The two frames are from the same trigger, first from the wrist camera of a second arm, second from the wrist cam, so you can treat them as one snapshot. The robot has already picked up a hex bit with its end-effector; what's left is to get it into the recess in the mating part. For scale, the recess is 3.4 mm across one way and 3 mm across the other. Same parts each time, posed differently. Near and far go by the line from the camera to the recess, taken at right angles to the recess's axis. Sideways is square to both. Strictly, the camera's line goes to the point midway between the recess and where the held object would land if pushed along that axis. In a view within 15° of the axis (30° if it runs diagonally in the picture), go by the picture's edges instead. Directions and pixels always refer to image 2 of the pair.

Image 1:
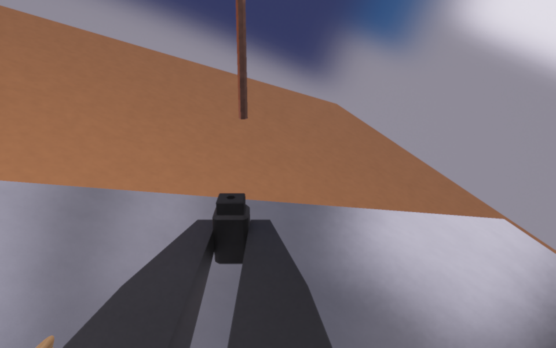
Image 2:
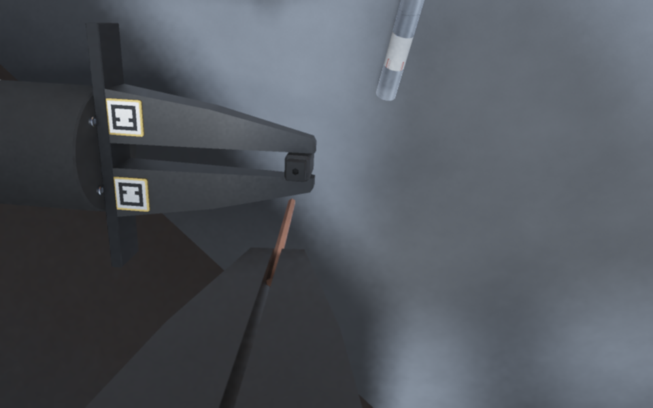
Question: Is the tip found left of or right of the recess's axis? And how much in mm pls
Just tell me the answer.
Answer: Right, 4.6 mm
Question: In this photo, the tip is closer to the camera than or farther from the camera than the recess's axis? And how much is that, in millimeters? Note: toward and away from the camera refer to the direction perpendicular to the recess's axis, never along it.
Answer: Farther, 3.3 mm
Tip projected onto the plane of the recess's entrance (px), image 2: (301, 182)
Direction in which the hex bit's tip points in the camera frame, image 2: [0.02, -0.34, 0.94]

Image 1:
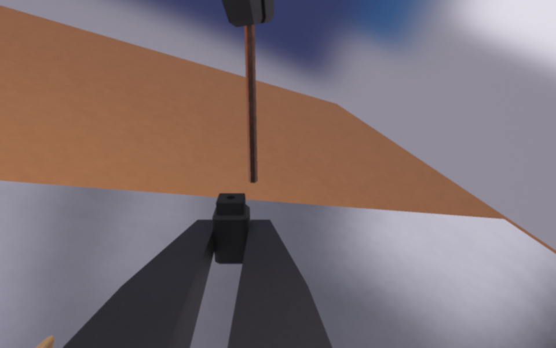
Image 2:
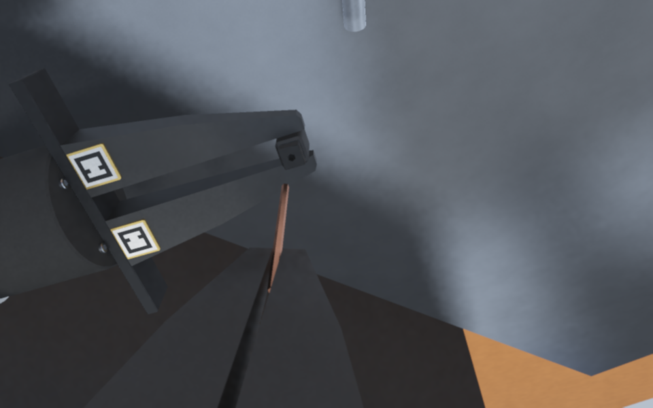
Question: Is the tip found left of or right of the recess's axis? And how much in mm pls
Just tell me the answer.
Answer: Left, 1.1 mm
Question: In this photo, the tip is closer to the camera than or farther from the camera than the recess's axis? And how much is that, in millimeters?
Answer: Farther, 9.7 mm
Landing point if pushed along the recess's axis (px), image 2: (286, 178)
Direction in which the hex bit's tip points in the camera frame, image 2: [-0.02, -0.47, 0.88]

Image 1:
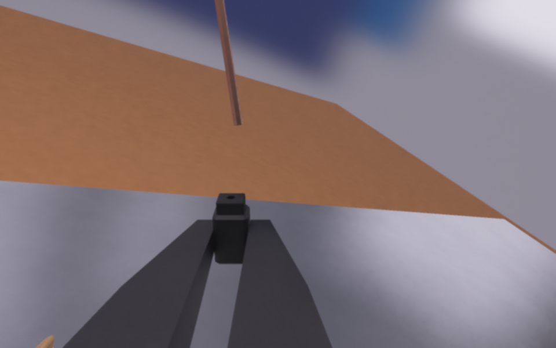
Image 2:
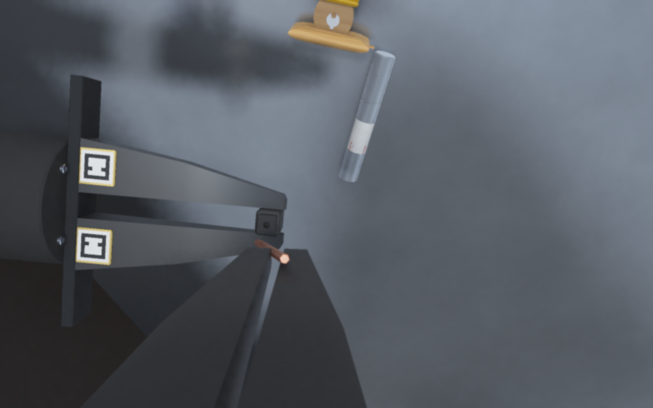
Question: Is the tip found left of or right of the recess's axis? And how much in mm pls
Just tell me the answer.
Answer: Left, 0.5 mm
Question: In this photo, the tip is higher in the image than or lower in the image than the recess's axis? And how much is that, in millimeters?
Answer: Lower, 3.5 mm
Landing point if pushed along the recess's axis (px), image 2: (265, 232)
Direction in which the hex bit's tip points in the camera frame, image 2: [-0.25, 0.01, 0.97]

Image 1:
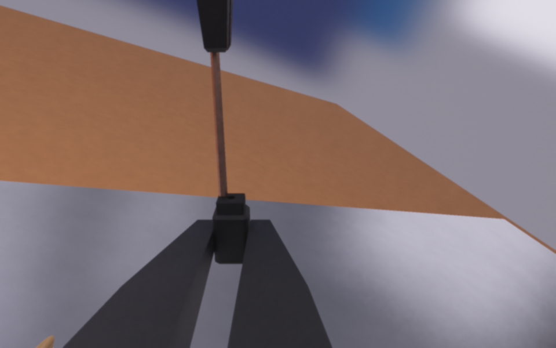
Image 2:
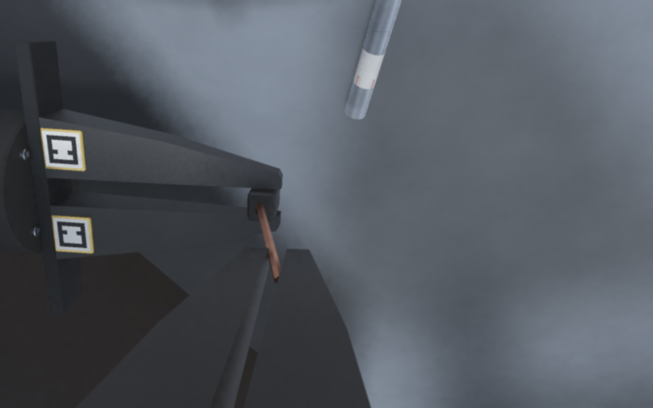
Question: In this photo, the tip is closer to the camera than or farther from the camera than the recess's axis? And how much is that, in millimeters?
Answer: Closer, 2.5 mm
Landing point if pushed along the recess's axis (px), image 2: (259, 205)
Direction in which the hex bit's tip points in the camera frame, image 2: [-0.21, -0.31, 0.93]

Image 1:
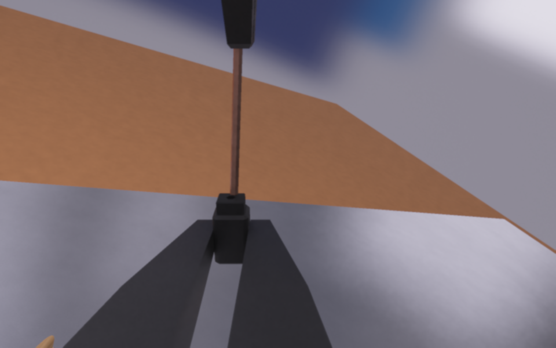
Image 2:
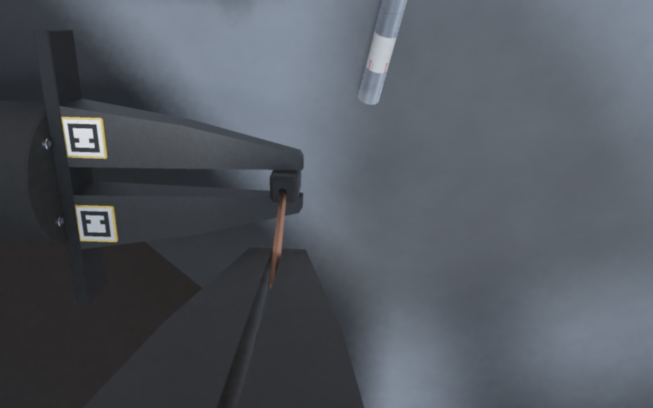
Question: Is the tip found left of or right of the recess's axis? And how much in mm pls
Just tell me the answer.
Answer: Right, 0.6 mm
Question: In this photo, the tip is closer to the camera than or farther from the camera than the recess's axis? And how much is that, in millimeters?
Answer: Farther, 1.0 mm
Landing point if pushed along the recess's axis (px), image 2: (283, 194)
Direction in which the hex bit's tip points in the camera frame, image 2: [-0.04, -0.40, 0.92]
